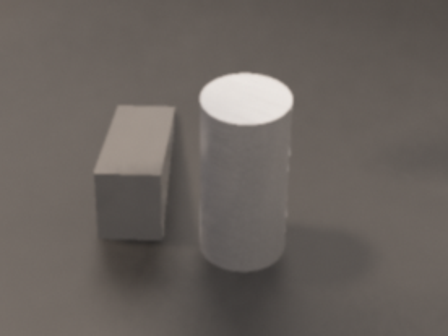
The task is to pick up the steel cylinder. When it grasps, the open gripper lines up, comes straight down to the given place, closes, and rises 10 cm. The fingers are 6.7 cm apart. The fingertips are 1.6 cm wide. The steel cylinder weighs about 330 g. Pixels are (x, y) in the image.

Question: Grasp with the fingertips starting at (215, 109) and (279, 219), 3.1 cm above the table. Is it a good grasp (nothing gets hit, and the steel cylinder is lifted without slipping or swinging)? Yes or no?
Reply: Yes
